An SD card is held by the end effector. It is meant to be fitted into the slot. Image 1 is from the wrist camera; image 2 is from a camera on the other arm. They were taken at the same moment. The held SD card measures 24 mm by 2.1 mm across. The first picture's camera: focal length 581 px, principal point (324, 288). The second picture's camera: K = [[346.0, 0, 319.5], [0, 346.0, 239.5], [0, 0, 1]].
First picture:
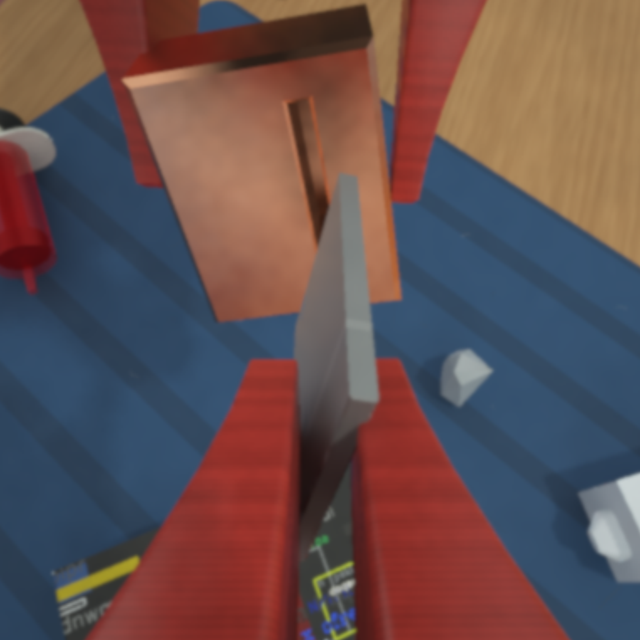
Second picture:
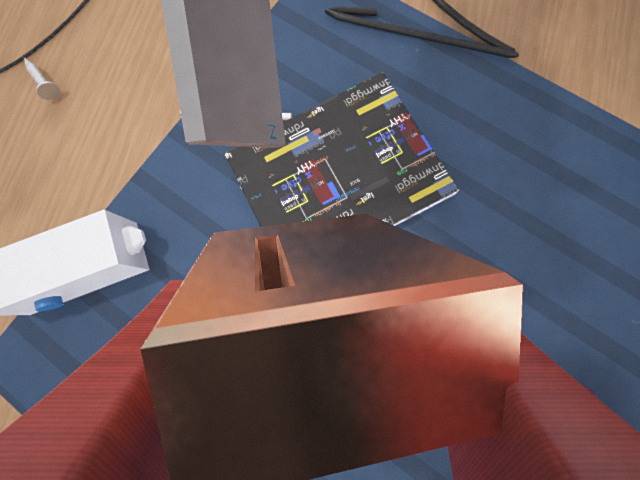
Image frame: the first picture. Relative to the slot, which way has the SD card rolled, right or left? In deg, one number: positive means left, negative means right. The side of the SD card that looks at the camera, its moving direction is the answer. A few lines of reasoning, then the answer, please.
Across its leading end, its midline runs from (315, 256) to (331, 259)
Matched to the slot, that would run from (314, 259) to (331, 257)
So it's rolled about 23° right
Answer: -23
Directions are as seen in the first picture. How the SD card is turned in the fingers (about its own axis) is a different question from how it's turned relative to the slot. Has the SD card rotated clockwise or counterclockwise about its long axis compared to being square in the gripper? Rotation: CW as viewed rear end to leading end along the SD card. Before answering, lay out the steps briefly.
Across its leading end, its midline runs from (315, 256) to (331, 259)
Square in the fingers, that would run from (314, 258) to (331, 258)
So it's rolled about 14° clockwise
Answer: Clockwise
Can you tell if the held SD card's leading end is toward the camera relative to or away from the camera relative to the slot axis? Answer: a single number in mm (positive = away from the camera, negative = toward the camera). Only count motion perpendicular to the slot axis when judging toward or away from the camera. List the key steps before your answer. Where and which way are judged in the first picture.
The first picture: leading end at (323, 258), slot at (314, 187)
The second picture: leading end at (248, 145), slot at (269, 254)
Let g be the gap along the axis, d the offset away from the first picture's camera, and s the offset to the right in the first picture
s ≈ 1.2 mm
In the first picture it looks 8.6 mm out along the axis: 0.5 g + 0.87 d - 0.01 s = 8.6
In the second picture it looks 14.0 mm out along the axis: 0.97 g + 0.24 d + 0.04 s = 14.0
Solving: g = 13.9 mm, d = 1.9 mm
Answer: +1.9
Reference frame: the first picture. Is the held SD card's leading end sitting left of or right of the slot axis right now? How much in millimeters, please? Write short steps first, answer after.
Leading end at (323, 258), slot at (314, 187)
Gap along the axis ≈ 13.9 mm
Pushed straight in, it lands at (323, 200)
Its miss has a component of 8.4 px right
Scale that way ≈ 7.09 px/mm
Offset = 8.4 / 7.09 = 1.2 mm
Answer: Right, 1.2 mm
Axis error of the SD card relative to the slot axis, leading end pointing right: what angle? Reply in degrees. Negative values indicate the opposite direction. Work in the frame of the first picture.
0
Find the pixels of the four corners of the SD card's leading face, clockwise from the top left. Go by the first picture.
(339, 171), (357, 175), (310, 328), (295, 325)
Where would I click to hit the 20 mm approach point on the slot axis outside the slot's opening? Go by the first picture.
(313, 276)
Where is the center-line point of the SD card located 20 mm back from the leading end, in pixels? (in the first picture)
(323, 380)
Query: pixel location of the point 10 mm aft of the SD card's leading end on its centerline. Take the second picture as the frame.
(237, 59)
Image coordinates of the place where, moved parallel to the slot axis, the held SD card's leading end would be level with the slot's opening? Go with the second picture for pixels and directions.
(262, 251)
